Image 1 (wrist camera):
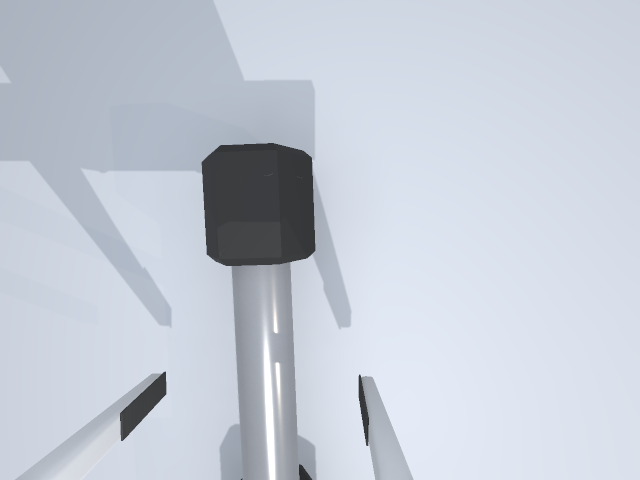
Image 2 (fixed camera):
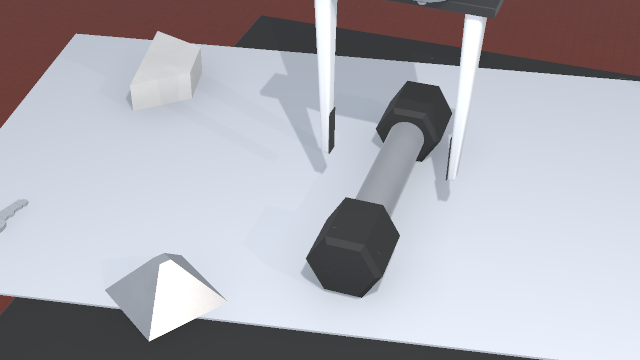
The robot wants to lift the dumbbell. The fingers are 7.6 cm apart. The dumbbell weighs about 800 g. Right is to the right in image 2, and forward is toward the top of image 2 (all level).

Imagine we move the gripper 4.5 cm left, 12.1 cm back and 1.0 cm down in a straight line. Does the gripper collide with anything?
No
